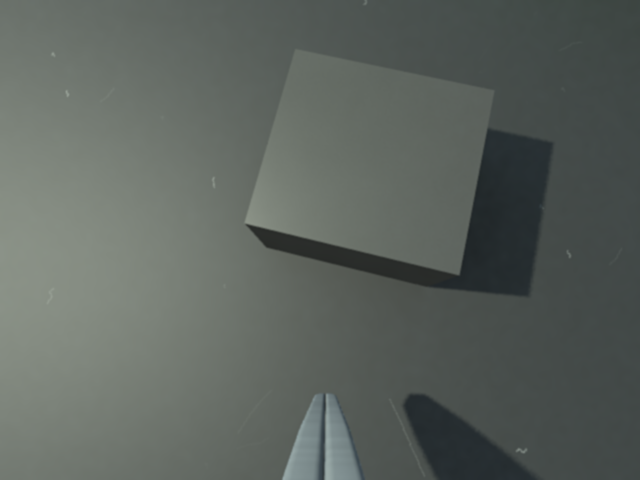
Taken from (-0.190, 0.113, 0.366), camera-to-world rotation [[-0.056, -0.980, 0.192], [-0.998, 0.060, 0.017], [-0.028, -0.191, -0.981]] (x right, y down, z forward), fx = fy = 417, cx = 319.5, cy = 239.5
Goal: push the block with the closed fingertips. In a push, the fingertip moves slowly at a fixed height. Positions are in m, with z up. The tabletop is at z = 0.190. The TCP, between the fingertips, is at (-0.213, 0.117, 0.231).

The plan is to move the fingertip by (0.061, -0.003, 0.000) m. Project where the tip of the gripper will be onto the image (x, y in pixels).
(323, 207)

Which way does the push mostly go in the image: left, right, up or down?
up

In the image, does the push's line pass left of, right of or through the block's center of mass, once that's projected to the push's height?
Left of it

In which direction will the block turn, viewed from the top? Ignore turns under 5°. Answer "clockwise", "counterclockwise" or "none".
clockwise

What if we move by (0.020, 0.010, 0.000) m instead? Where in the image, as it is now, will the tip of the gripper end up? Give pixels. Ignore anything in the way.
(291, 331)

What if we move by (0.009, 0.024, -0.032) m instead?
(264, 363)
